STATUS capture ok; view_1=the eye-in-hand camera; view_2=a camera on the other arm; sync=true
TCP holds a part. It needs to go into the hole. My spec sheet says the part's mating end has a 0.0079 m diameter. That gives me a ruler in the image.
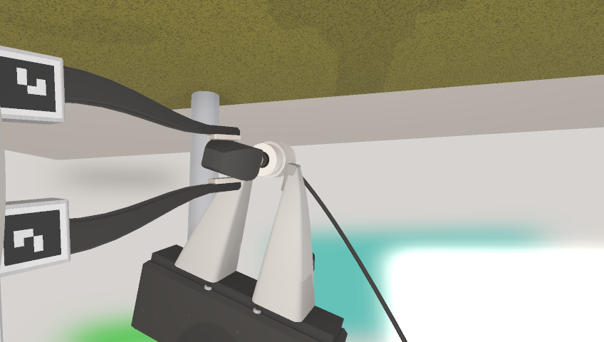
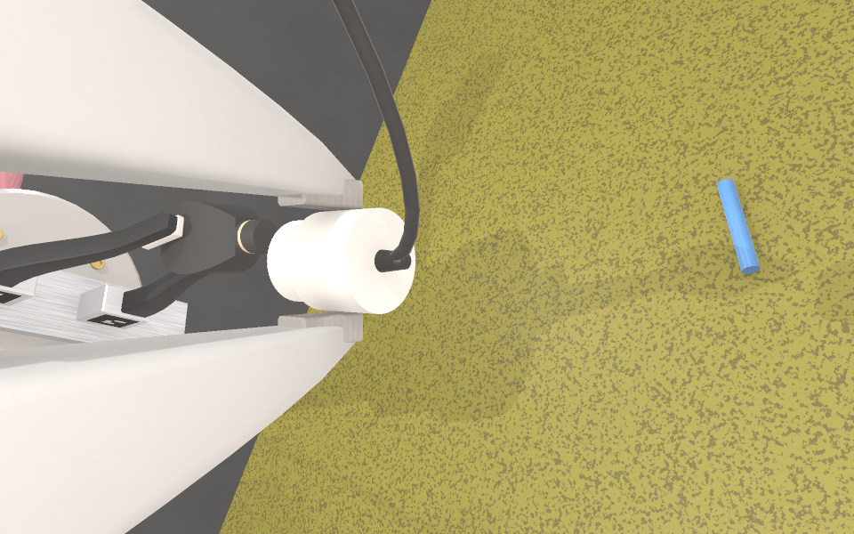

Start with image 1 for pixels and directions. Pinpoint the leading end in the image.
[260, 159]
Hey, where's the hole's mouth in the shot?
[261, 159]
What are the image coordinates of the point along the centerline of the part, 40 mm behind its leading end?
[213, 158]
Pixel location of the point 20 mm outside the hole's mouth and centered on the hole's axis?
[243, 159]
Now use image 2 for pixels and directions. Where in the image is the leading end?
[266, 236]
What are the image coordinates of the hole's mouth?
[300, 260]
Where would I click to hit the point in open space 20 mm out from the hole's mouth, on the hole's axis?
[243, 260]
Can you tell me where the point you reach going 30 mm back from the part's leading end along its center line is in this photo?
[194, 238]
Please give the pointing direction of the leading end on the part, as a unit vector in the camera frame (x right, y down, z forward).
[0.79, 0.00, -0.62]
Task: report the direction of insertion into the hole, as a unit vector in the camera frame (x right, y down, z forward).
[0.79, 0.00, -0.61]
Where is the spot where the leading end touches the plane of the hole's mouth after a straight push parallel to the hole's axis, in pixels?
[305, 234]
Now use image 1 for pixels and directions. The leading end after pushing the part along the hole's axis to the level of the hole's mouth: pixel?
[271, 159]
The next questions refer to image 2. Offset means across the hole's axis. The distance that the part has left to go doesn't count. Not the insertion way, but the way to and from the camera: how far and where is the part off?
1.8 mm too far from the camera
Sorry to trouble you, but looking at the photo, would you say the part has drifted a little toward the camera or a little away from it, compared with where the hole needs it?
away
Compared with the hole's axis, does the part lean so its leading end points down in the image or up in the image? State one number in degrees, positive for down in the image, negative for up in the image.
0
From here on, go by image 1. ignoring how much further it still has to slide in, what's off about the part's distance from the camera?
it's too close
